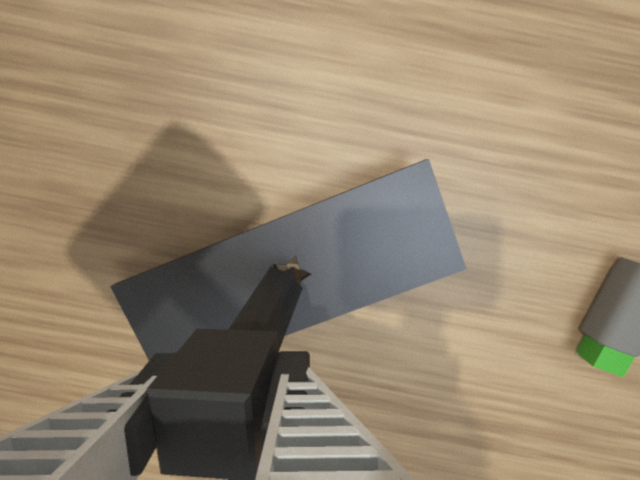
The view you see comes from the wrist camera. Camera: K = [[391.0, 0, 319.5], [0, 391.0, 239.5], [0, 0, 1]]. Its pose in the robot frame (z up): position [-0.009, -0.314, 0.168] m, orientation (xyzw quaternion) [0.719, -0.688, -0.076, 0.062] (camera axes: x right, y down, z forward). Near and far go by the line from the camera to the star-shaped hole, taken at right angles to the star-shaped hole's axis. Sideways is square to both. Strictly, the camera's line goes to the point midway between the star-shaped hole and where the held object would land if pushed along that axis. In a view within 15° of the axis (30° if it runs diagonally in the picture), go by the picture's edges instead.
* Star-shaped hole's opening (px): (290, 275)
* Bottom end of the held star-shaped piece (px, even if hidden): (283, 280)
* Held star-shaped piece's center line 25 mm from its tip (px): (268, 310)
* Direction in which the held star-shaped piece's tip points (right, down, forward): [0.10, -0.27, 0.96]
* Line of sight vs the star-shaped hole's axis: 17 degrees
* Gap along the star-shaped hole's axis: 5.1 mm
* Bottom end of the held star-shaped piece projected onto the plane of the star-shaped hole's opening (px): (285, 276)
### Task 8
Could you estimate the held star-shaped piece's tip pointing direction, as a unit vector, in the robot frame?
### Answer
[0.08, -0.08, -0.99]
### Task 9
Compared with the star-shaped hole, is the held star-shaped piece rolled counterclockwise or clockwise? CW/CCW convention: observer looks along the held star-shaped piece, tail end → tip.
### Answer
Clockwise
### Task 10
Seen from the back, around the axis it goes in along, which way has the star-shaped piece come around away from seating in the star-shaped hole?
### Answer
Clockwise
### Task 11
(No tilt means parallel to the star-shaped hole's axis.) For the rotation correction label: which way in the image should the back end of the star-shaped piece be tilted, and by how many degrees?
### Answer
Right, 3°
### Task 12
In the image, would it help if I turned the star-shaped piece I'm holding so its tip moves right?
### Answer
No
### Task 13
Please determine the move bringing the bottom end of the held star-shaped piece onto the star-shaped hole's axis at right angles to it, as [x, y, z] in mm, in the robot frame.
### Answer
[0.7, -2.0, 0.0]
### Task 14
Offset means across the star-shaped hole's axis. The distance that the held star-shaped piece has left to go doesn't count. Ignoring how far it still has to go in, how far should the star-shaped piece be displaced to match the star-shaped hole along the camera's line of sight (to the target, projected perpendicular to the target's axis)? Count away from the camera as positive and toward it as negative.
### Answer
-1.3 mm
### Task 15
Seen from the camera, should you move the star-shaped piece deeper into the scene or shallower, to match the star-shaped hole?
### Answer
Shallower
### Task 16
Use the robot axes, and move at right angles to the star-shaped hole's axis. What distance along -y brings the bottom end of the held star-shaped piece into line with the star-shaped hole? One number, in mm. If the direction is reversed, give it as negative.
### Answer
2.0
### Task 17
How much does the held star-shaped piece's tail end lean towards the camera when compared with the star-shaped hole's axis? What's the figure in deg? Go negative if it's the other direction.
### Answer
-6
